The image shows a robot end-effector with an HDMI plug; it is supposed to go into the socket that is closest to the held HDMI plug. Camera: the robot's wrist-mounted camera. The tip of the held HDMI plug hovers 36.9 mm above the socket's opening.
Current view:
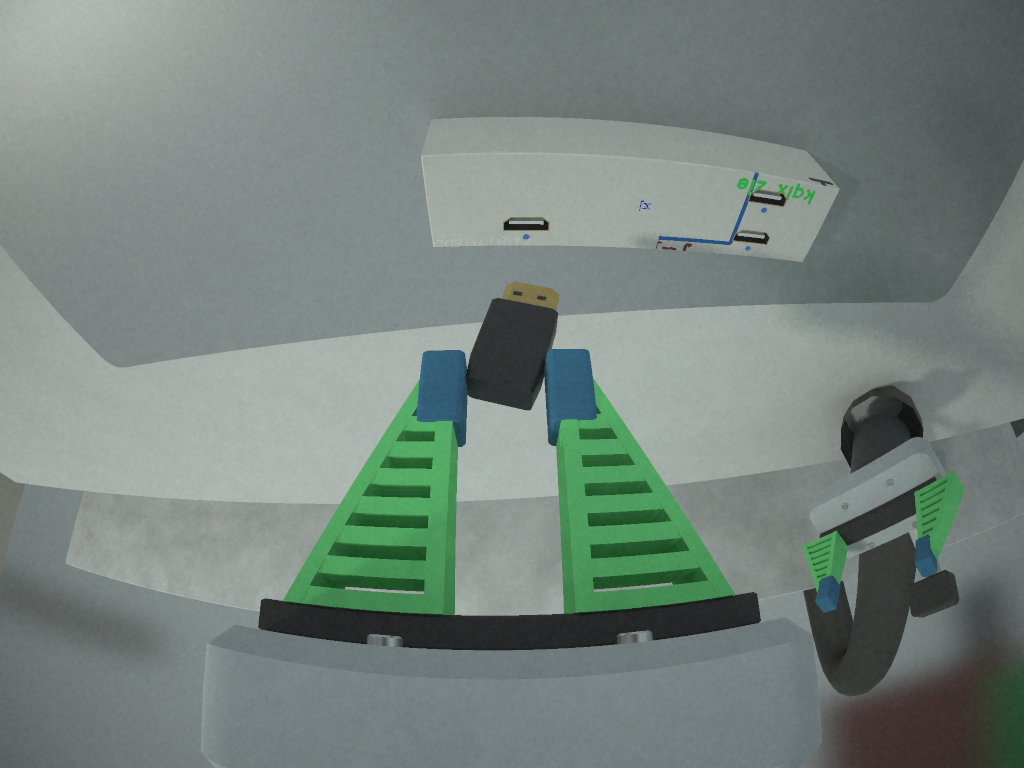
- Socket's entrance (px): (526, 223)
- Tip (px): (533, 290)
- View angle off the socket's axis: 36°
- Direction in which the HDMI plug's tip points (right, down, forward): [0.25, -0.81, 0.53]
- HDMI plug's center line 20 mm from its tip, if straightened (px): (536, 350)
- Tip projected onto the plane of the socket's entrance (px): (527, 209)

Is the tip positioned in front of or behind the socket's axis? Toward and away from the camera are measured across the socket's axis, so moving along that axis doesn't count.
In front

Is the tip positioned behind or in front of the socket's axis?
In front

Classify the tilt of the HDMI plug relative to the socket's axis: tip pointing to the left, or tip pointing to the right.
Right

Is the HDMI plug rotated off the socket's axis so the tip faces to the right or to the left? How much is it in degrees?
Right, 16°
